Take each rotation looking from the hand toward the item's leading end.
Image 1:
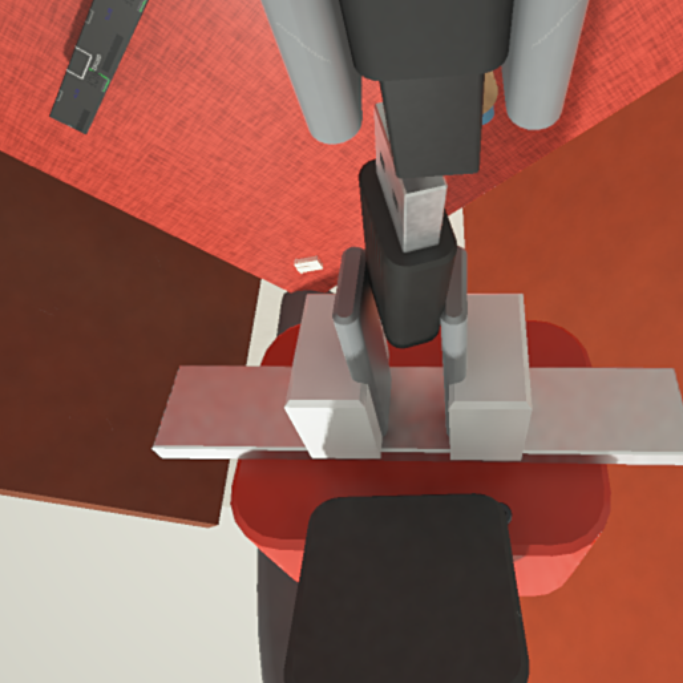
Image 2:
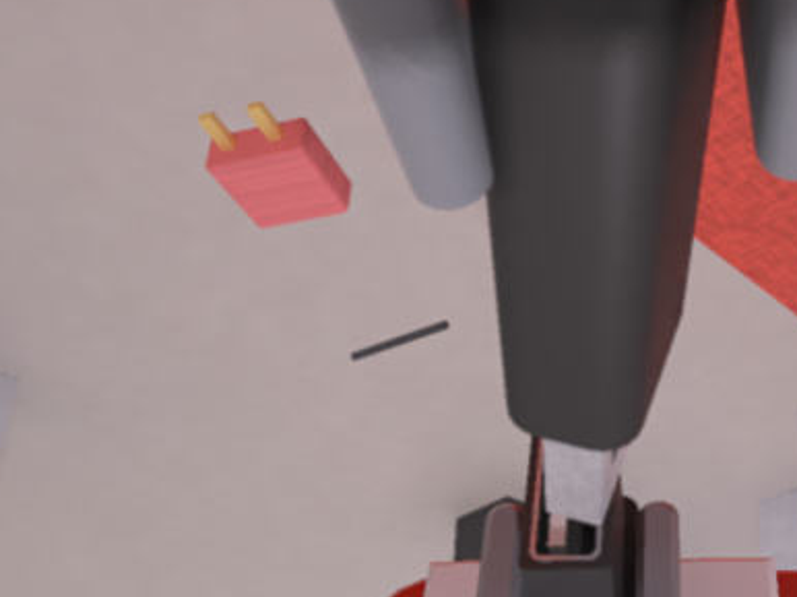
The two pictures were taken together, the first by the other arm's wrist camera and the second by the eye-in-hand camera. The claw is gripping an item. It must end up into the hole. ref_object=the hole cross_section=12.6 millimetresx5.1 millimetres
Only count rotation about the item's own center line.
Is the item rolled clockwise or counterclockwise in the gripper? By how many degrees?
18 deg clockwise
